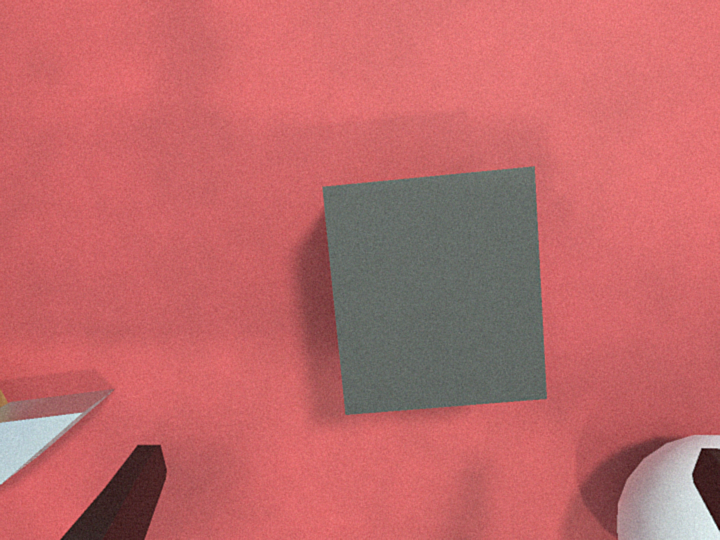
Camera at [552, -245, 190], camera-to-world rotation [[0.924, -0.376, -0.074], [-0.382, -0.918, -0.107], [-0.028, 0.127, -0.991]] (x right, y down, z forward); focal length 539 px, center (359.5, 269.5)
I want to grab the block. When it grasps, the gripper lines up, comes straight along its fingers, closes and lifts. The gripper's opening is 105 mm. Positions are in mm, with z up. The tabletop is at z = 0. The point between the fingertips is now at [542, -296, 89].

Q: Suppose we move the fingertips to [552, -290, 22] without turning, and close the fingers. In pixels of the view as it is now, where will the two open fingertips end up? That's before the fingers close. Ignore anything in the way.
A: [266, 331] and [596, 331]

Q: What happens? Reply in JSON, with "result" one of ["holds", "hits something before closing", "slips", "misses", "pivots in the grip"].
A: {"result": "holds"}

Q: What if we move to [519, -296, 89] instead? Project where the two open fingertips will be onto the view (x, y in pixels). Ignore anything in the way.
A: [63, 496] and [584, 501]

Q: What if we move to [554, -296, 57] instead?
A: [253, 382] and [666, 383]

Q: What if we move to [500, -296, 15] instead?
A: [138, 398] and [447, 399]

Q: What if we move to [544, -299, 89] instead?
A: [180, 468] and [711, 472]
